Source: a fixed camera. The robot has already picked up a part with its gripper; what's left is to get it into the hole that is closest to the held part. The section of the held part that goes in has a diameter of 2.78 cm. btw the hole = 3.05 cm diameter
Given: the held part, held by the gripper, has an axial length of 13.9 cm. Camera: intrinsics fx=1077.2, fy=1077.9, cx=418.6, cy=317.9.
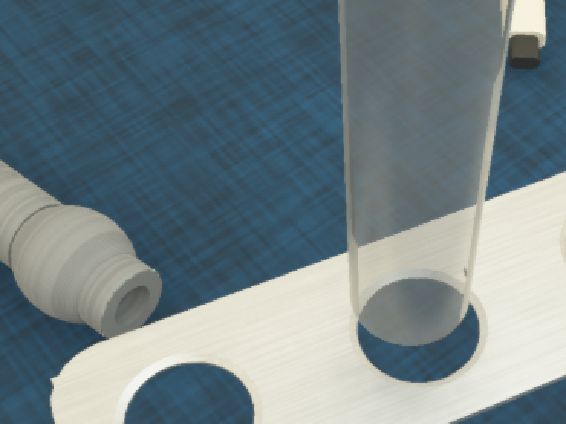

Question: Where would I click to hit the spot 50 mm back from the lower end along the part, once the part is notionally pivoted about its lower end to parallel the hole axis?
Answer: (411, 154)
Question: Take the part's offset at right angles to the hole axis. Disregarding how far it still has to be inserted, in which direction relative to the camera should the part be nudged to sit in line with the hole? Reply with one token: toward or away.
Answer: away
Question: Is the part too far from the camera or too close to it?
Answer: Too close to the camera, by 1.9 mm.
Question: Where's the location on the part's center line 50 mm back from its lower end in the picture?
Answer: (417, 162)
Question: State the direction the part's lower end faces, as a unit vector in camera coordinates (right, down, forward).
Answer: [-0.04, 0.49, 0.87]
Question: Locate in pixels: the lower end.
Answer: (409, 295)
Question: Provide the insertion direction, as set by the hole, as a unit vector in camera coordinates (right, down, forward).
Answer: [-0.02, 0.53, 0.85]
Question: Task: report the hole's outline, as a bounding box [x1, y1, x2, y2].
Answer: [356, 275, 480, 380]
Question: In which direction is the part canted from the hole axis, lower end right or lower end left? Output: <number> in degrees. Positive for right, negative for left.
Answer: -1
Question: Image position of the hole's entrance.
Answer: (418, 326)
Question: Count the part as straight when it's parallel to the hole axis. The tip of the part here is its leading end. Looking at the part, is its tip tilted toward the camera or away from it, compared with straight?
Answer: away
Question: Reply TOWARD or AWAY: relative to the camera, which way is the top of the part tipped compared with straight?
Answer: TOWARD
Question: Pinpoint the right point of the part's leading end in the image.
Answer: (463, 296)
